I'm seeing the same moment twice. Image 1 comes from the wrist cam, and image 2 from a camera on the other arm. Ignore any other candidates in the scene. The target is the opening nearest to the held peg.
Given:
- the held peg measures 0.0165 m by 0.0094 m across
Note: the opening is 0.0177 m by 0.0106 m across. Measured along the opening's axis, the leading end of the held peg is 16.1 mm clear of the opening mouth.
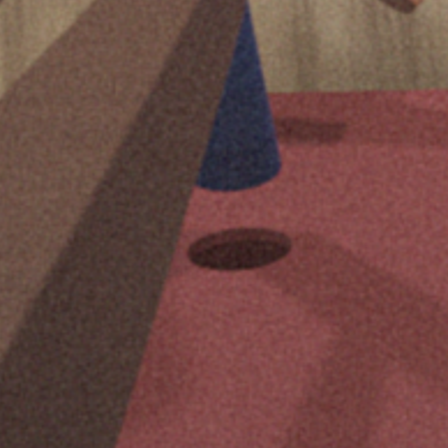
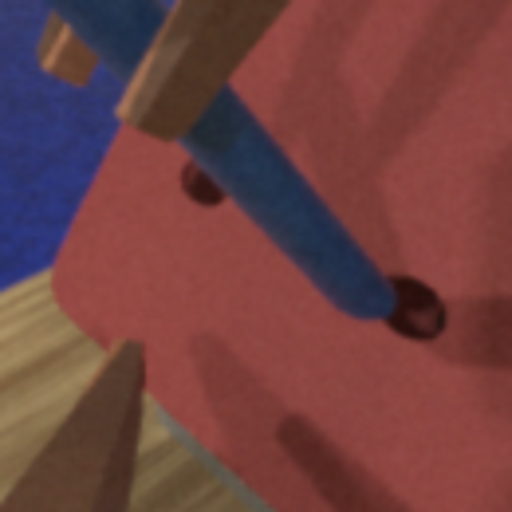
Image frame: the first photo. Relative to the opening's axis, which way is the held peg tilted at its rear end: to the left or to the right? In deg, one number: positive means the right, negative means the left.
-5
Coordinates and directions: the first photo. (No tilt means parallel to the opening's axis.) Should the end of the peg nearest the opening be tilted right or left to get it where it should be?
left
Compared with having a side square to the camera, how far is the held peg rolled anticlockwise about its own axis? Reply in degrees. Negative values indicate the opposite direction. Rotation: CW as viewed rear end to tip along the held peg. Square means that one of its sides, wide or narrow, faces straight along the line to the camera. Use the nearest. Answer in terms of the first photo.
-25
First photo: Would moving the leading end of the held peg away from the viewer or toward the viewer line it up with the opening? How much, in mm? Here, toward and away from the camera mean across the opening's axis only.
0 mm
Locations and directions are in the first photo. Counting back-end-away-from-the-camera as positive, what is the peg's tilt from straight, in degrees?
-16 degrees
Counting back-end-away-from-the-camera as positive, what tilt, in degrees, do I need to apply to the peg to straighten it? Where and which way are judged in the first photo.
16 degrees
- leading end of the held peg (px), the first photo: (232, 167)
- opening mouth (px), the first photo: (240, 248)
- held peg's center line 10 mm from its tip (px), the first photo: (222, 128)
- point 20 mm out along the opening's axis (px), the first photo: (229, 148)
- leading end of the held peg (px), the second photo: (356, 288)
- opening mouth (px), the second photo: (408, 307)
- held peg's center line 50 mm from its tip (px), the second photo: (192, 102)
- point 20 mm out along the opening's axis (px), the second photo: (344, 282)
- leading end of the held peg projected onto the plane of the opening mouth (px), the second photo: (407, 308)
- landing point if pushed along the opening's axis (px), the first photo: (240, 247)
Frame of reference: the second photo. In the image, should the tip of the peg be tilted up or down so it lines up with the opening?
up
